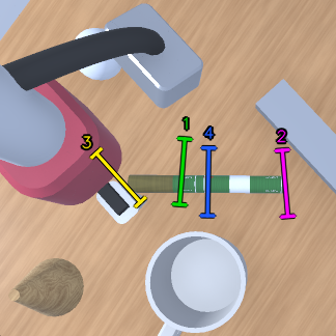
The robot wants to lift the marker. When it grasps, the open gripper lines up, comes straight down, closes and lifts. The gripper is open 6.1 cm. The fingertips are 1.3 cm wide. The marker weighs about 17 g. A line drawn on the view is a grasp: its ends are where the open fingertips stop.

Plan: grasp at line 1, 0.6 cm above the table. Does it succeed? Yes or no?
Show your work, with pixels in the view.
Open fingertips: (179, 204) and (184, 138)
Way in: clear.
The fingers overlap it by 1.0 cm from their tips.
Width at the pads: 1.6 cm
Once gripped, the pads press on it head-on.
Weight: about 17 g
Center of mass: (206, 184), 2.6 cm horizontally from the middle of where it's gripped
The pads can hold that.
Answer: Yes
